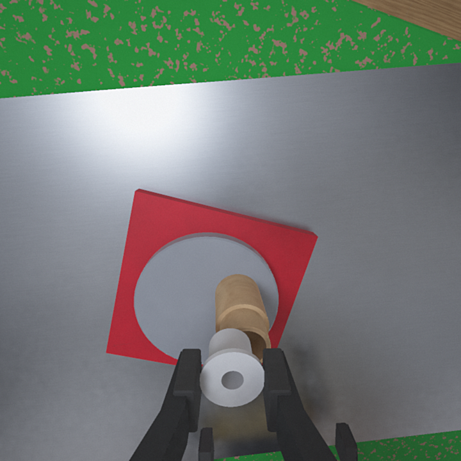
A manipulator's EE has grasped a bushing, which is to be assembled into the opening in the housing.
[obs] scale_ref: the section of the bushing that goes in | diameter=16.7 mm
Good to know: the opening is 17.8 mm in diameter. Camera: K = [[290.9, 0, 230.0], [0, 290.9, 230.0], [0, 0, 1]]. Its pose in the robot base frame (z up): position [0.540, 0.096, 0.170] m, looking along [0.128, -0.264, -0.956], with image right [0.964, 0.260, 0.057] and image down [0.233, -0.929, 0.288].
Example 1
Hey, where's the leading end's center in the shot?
[229, 346]
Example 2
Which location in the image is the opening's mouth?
[245, 348]
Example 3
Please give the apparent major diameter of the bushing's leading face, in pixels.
41
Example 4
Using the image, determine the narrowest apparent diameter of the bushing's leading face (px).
35
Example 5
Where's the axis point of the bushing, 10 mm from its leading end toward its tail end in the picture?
[231, 363]
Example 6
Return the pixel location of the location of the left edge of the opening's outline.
[225, 351]
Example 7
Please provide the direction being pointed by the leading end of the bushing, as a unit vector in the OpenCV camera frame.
[-0.05, -0.26, 0.96]
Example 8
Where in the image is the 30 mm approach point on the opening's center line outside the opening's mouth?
[255, 410]
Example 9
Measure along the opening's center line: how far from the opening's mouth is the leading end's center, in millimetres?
4.9 mm
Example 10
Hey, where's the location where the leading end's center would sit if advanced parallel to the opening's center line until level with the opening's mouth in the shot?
[229, 338]
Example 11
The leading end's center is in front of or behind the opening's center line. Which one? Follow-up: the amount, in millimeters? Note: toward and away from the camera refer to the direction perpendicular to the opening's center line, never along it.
6.1 mm in front
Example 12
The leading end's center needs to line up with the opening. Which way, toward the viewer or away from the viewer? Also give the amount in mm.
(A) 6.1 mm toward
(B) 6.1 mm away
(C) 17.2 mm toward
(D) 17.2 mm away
B
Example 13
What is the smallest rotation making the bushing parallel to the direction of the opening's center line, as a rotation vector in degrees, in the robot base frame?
[2, 1, 0]
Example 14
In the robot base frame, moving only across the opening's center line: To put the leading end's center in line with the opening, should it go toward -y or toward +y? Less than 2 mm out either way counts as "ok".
-y
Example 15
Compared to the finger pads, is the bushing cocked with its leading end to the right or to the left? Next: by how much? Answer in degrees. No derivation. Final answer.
3° left
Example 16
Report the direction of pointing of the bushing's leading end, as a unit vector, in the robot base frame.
[0.01, -0.03, -1.00]
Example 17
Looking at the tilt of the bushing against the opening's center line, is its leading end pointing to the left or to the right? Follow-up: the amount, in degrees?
0°
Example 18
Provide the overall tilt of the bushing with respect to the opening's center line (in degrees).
2
